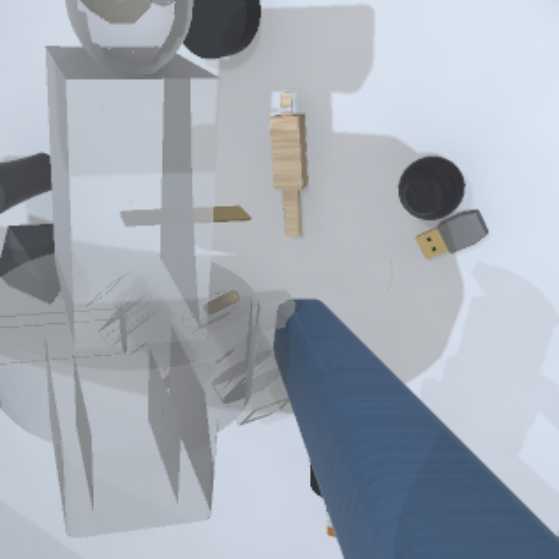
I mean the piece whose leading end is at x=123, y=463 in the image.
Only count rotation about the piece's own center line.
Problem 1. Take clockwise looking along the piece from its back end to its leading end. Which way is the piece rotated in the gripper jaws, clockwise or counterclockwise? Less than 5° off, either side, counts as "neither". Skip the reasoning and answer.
Counterclockwise
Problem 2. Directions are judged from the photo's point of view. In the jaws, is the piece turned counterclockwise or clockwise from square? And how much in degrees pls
Counterclockwise, 10°
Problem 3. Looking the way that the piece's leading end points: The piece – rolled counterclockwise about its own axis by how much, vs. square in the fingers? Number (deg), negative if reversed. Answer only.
10
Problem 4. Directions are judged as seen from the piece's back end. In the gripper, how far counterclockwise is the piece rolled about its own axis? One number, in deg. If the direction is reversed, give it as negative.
10
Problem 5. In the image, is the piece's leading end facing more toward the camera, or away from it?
Away
